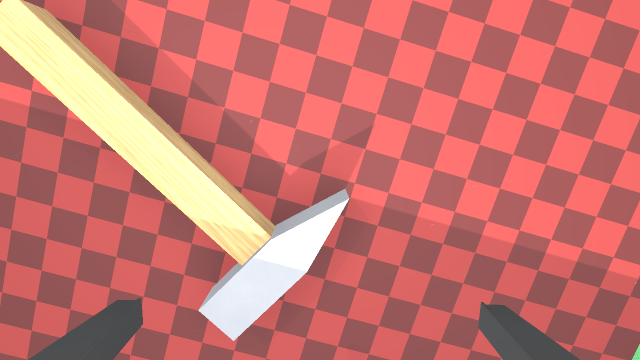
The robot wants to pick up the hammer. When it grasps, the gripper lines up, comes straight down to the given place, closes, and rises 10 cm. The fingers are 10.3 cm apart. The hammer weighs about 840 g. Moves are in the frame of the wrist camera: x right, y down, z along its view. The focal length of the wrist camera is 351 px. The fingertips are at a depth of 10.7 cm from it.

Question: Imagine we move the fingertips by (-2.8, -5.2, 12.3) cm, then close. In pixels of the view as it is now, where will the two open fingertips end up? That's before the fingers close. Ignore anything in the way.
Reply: (194, 161) and (351, 164)

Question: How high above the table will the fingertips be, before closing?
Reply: 1.6 cm

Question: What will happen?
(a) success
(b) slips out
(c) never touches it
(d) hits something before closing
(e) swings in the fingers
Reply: d

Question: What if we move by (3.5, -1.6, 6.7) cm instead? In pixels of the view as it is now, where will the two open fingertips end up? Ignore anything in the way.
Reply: (282, 227) and (488, 230)

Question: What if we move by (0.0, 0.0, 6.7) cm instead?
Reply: (210, 260) and (418, 263)

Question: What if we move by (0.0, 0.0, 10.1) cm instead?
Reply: (228, 247) and (401, 249)

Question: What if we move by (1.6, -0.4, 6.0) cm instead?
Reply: (239, 254) and (454, 257)

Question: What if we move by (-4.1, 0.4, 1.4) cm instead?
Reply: (42, 308) and (342, 311)

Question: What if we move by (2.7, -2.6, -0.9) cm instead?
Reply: (223, 227) and (589, 233)

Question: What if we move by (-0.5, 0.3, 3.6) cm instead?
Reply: (175, 284) and (428, 288)

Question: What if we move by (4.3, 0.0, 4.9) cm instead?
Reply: (295, 269) and (525, 272)
